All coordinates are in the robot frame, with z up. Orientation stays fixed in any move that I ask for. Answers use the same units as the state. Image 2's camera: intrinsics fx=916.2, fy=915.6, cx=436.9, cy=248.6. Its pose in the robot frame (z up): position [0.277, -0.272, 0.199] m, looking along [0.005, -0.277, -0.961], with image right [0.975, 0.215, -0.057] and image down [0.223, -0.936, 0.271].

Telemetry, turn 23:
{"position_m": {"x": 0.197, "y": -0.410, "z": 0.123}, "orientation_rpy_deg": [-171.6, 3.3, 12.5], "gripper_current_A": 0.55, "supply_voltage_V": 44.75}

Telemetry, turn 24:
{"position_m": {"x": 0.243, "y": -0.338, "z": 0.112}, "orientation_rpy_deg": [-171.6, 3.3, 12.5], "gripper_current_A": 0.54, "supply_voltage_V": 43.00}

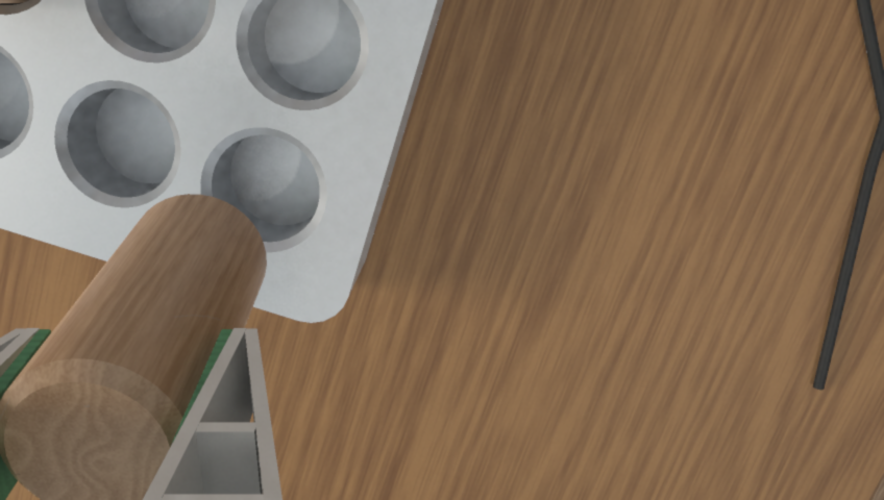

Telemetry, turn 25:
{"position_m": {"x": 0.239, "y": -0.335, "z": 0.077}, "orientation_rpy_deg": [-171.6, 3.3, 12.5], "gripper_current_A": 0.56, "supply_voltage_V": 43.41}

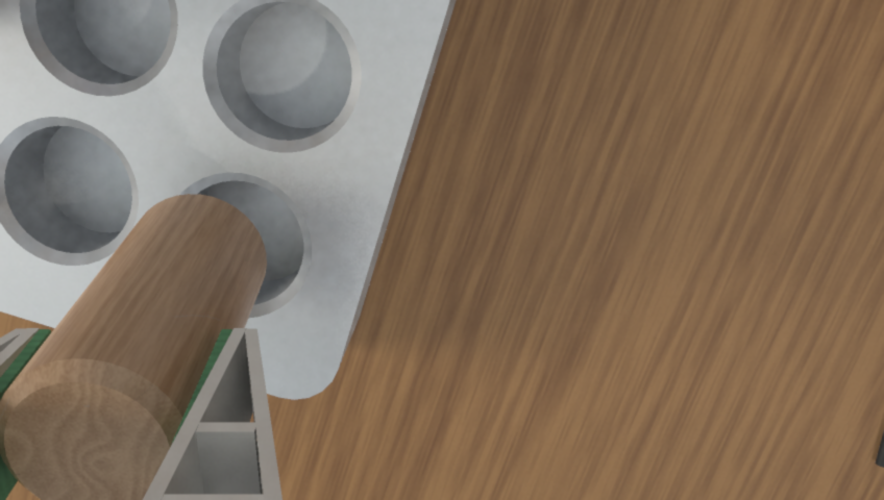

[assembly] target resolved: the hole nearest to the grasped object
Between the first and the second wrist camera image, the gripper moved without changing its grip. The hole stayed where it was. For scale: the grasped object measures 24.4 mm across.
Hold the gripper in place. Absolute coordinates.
{"x": 0.239, "y": -0.335, "z": 0.077}

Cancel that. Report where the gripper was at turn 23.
{"x": 0.197, "y": -0.410, "z": 0.123}
